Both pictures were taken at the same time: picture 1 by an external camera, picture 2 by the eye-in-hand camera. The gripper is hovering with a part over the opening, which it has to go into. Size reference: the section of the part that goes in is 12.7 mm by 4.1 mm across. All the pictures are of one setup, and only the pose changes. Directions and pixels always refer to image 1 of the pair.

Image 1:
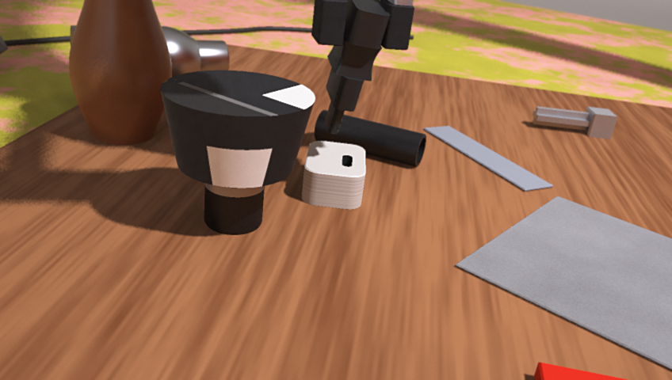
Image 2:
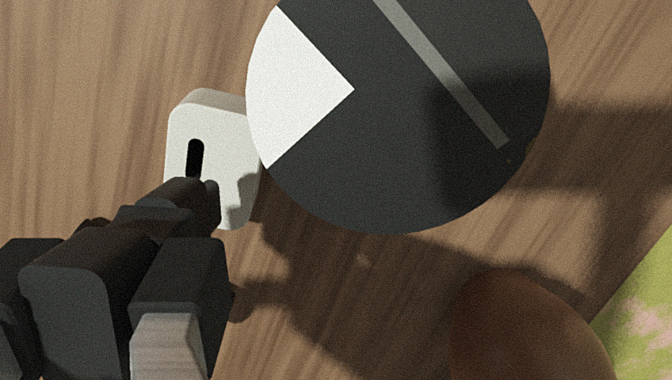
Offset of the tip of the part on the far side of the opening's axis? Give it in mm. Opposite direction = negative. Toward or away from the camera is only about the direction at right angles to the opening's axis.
3.9
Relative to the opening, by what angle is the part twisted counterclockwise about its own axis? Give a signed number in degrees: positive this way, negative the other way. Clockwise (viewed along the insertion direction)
14
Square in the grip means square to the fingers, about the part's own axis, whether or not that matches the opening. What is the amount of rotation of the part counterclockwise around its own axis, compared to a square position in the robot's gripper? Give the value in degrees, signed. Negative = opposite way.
-1
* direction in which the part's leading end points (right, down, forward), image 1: [-0.27, 0.82, 0.51]
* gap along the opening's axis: 12.6 mm

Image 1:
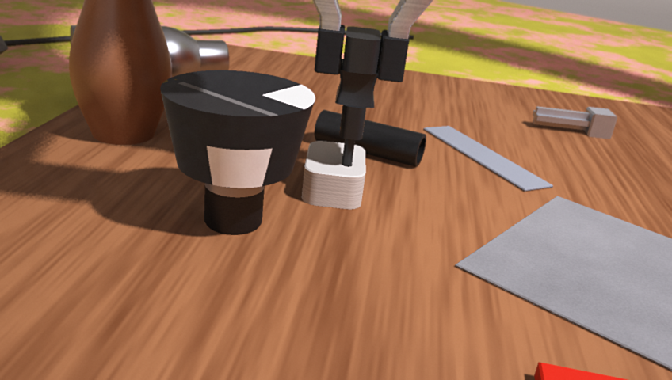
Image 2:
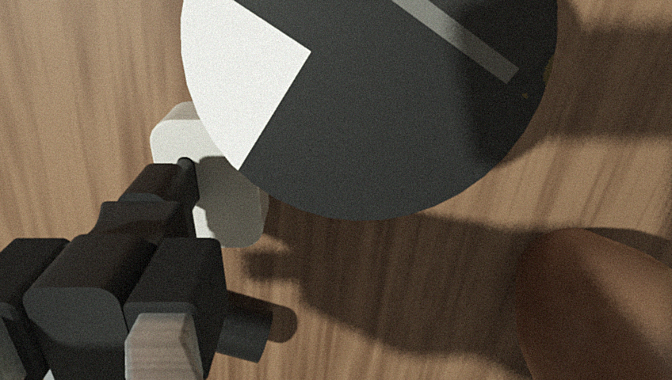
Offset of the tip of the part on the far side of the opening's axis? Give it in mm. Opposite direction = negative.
0.0
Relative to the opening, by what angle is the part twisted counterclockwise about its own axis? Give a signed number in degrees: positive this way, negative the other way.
0
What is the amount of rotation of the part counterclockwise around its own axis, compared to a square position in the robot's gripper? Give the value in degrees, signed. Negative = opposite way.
0
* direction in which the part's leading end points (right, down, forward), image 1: [-0.11, 0.90, 0.42]
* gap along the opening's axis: 0.2 mm
